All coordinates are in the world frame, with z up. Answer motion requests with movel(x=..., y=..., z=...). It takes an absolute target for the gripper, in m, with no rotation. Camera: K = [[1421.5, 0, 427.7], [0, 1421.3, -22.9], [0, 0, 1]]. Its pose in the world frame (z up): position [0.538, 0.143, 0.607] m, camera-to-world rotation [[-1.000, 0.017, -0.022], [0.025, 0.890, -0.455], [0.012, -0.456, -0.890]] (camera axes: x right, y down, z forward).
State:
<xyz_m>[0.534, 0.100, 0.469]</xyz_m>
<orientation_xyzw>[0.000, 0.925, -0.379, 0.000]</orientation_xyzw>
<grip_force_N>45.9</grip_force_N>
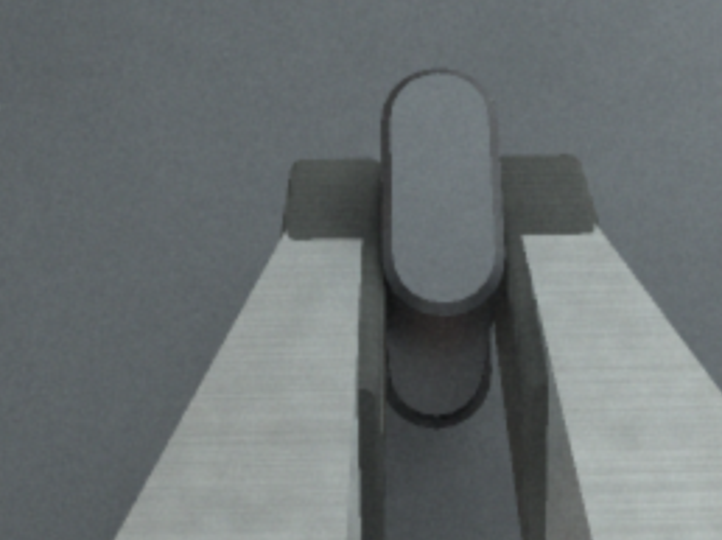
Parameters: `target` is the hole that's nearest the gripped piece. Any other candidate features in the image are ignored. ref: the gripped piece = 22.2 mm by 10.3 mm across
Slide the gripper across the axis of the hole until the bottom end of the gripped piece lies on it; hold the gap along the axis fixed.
movel(x=0.534, y=0.100, z=0.469)
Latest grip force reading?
45.9 N
